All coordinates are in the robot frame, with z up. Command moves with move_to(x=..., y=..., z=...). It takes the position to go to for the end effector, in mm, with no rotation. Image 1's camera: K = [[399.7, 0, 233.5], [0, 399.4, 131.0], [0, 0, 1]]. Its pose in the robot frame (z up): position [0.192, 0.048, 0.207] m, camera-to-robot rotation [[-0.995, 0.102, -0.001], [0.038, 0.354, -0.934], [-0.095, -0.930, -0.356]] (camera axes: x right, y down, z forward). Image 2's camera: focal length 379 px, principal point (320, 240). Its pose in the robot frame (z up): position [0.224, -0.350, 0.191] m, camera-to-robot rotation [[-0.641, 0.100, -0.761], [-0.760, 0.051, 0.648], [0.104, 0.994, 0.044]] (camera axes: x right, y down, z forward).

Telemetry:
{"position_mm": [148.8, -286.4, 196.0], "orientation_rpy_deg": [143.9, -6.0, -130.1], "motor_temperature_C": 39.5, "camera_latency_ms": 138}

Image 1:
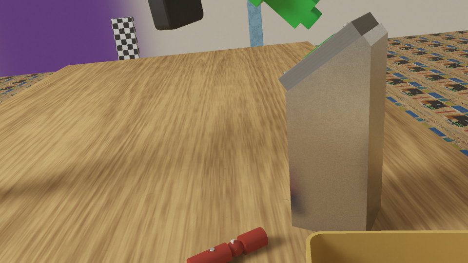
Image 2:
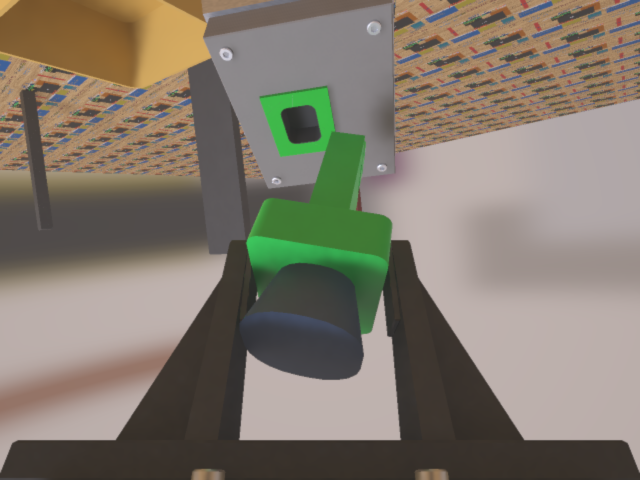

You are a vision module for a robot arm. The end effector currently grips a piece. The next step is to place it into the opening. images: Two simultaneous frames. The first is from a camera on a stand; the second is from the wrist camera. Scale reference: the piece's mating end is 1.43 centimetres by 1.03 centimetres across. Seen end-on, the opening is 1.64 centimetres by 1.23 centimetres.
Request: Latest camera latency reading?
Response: 138 ms
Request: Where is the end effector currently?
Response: [148.8, -286.4, 196.0]
